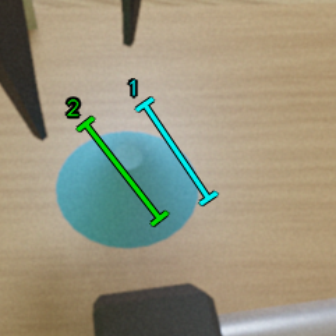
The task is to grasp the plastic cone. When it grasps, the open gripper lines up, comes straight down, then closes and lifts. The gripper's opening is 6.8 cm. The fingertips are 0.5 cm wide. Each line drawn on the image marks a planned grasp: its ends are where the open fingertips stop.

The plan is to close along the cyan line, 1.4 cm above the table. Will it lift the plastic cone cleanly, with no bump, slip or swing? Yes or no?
No
